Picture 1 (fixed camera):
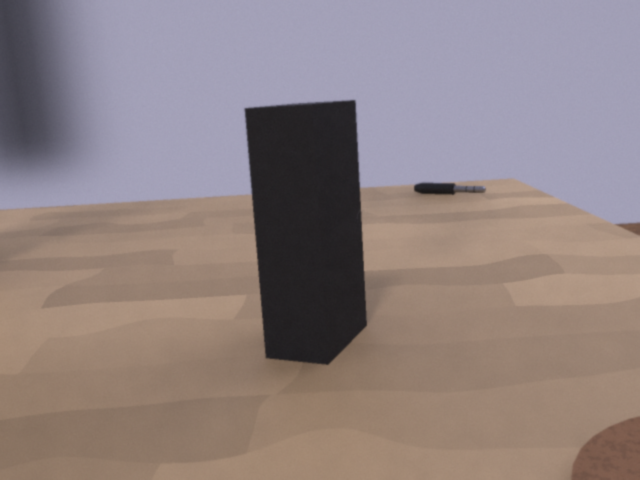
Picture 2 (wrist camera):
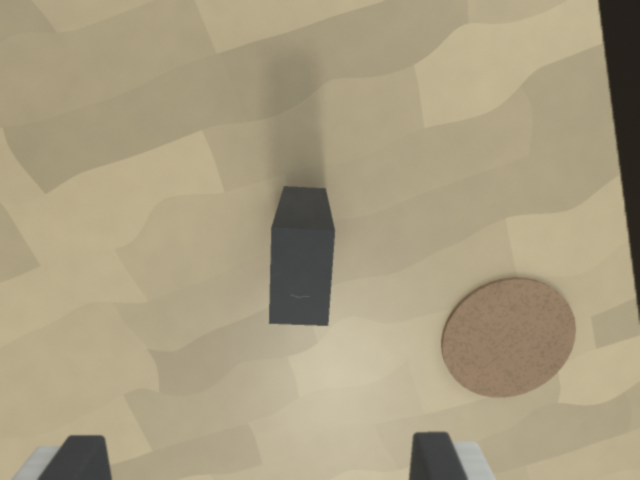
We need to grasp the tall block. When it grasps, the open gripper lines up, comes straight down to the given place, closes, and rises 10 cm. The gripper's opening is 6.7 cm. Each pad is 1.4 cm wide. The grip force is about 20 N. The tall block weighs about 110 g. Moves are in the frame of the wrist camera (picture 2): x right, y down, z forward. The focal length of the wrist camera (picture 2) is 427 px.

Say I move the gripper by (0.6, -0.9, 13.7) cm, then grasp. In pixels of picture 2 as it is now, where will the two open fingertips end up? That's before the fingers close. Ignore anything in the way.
(245, 314) and (368, 314)

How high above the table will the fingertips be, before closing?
5.9 cm

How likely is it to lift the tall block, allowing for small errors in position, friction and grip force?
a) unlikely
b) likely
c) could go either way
a

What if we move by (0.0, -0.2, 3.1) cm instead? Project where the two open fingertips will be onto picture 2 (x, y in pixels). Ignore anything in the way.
(162, 401) and (388, 400)

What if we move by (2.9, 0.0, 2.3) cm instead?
(254, 421) and (494, 419)

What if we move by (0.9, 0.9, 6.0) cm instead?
(217, 401) and (401, 400)
